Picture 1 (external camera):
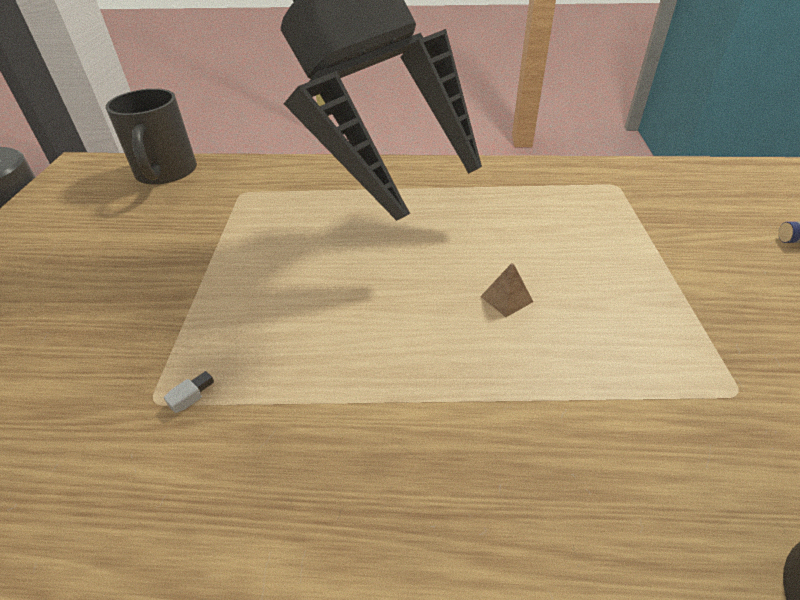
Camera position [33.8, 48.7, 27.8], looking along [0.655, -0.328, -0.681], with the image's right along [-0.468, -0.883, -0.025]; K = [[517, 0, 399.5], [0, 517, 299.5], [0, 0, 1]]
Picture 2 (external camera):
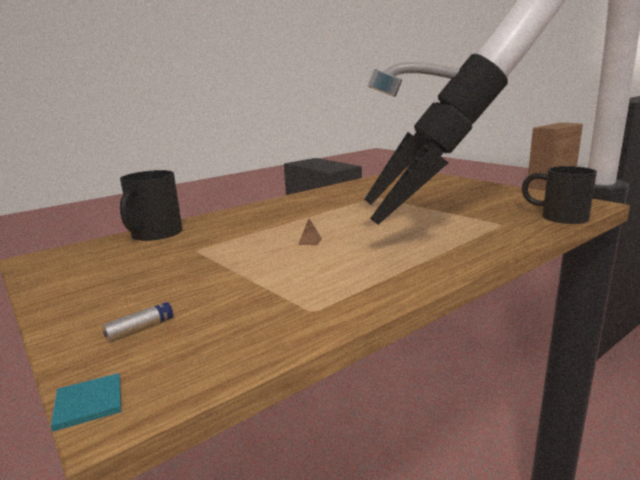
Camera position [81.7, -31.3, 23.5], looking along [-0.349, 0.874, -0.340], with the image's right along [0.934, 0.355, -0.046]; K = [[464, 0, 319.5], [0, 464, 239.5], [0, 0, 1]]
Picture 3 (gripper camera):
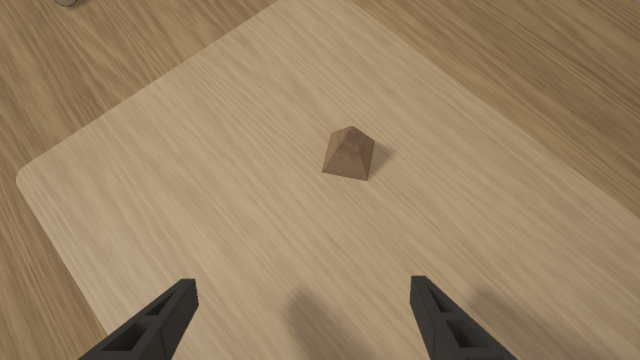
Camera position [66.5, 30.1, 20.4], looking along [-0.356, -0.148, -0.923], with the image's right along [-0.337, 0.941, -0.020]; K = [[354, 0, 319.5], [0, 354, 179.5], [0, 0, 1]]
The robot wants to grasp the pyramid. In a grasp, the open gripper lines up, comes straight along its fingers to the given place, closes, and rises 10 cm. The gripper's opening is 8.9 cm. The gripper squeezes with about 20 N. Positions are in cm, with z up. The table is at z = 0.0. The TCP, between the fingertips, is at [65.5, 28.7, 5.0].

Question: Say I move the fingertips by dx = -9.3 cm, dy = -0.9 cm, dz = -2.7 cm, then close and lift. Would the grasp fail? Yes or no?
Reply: No

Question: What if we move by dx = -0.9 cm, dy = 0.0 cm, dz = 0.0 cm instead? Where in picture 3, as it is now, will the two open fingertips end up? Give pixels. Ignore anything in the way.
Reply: [207, 270] and [415, 267]

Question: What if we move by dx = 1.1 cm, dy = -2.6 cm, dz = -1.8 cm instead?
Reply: [149, 299] and [340, 297]
